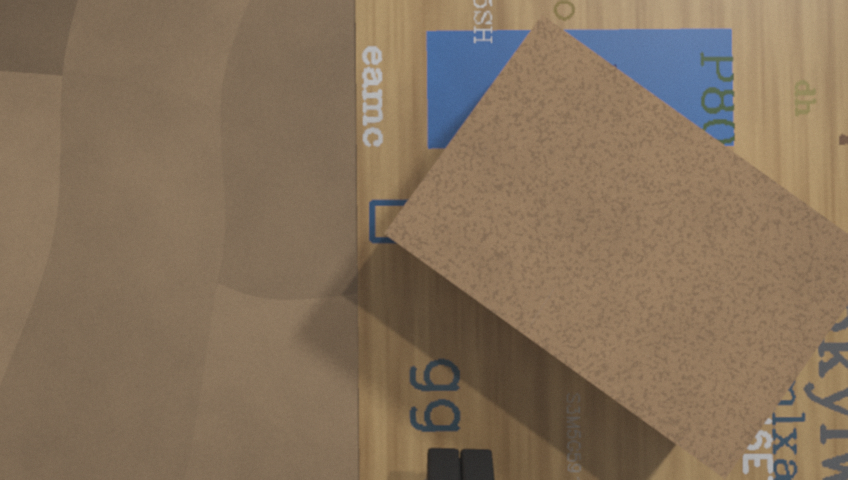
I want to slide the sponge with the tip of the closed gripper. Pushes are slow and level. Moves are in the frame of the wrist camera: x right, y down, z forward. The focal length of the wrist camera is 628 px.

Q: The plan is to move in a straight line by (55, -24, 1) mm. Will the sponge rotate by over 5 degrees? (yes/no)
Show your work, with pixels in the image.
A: The push goes from (457, 474) to (692, 370).
In the image, it goes mostly right.
The center of mass is at (614, 246).
The push's line passes below the center of mass.
Pushing right, below the center of mass, turns it counterclockwise.
Answer: yes

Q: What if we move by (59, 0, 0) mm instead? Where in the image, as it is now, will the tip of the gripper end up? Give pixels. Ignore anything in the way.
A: (714, 474)

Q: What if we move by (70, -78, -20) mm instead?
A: (813, 118)
